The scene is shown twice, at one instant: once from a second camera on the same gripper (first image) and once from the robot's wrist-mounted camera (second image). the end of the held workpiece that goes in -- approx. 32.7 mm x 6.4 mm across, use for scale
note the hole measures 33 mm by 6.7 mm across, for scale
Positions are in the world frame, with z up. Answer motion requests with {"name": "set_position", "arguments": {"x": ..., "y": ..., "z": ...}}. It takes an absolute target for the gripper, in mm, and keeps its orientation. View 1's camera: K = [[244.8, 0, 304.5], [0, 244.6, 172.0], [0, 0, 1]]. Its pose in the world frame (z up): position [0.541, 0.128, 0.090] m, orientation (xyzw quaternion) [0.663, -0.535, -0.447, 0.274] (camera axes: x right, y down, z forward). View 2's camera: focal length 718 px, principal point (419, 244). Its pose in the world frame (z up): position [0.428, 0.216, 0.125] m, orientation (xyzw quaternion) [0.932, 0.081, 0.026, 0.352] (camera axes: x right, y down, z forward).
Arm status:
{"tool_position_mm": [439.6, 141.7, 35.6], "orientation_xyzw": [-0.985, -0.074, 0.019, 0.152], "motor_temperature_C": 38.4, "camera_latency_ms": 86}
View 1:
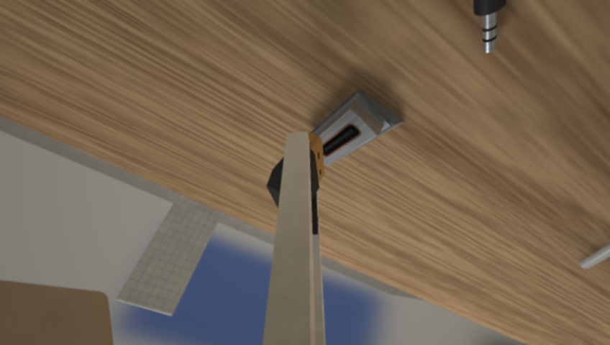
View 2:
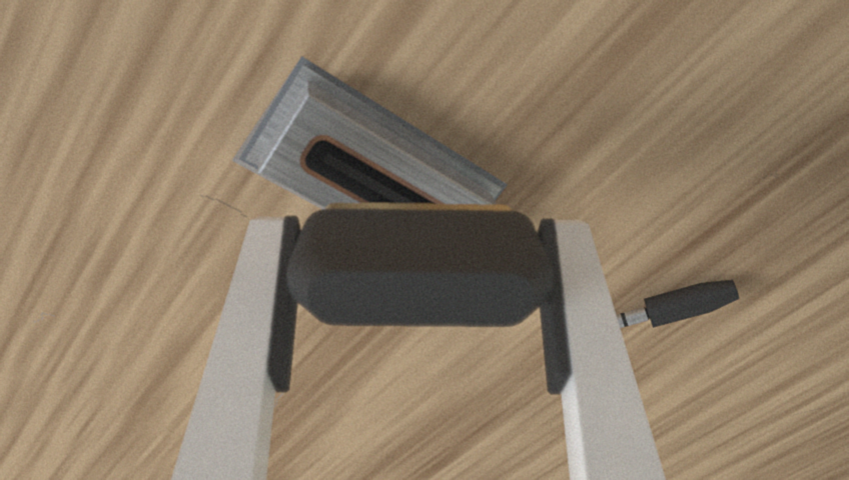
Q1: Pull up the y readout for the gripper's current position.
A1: 141.7 mm

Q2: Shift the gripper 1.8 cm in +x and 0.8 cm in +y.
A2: {"name": "set_position", "arguments": {"x": 457.6, "y": 149.7, "z": 35.6}}
